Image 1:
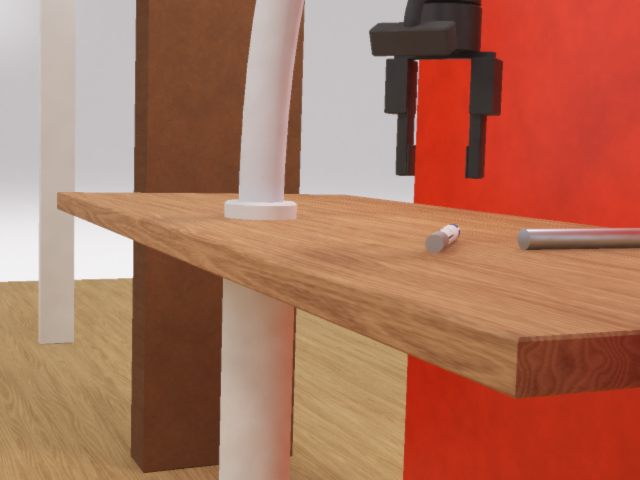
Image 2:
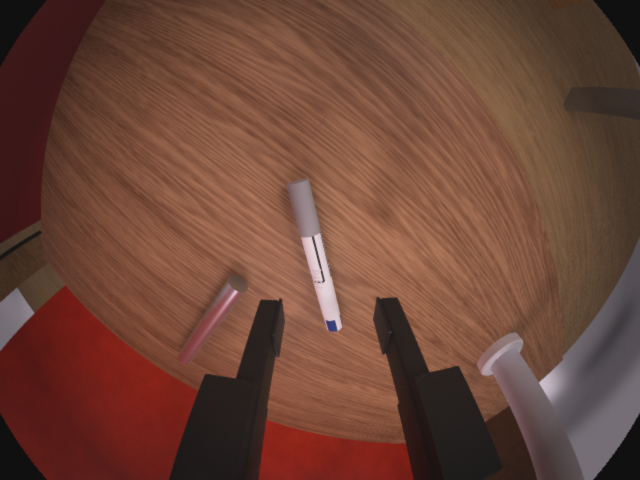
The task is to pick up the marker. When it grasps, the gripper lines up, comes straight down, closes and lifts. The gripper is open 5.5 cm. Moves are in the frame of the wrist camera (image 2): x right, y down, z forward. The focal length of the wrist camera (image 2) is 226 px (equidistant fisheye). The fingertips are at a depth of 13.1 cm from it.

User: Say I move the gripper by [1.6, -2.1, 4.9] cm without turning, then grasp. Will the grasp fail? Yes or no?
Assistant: Yes
